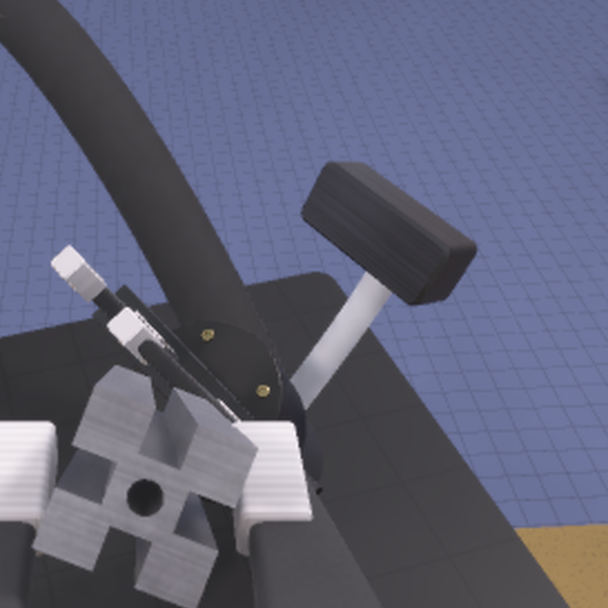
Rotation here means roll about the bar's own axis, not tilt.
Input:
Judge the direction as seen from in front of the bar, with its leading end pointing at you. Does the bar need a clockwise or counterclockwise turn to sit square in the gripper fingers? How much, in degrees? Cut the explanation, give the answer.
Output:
clockwise, 21°
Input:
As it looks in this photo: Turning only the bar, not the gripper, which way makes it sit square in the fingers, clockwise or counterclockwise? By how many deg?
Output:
counterclockwise, 21°
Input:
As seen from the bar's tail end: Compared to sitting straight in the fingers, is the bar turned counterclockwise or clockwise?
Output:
clockwise
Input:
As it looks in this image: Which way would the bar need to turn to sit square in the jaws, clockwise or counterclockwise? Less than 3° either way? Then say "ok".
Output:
counterclockwise
